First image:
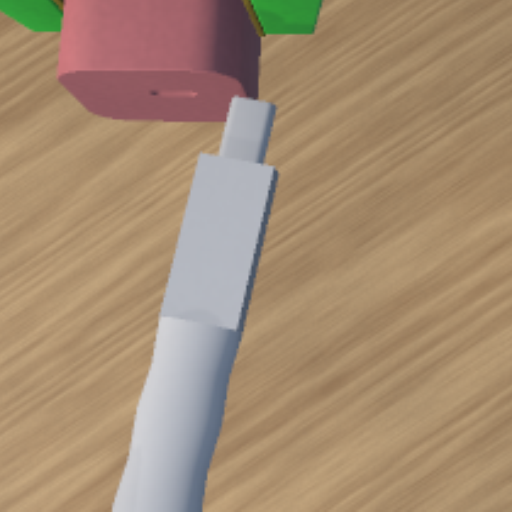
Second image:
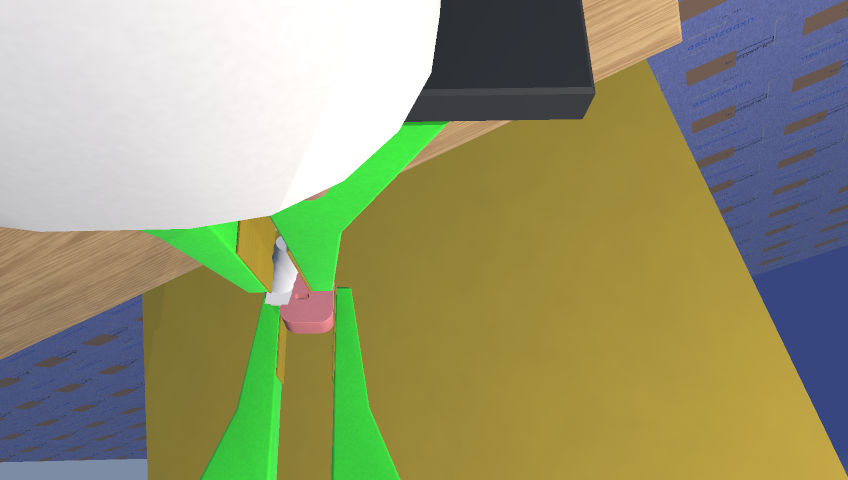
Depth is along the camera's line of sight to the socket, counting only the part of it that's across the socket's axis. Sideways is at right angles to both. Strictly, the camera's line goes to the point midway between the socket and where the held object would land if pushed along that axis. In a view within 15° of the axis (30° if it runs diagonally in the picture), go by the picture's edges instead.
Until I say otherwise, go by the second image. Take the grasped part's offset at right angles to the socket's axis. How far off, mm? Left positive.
8 mm

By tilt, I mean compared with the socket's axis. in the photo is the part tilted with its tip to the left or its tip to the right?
left
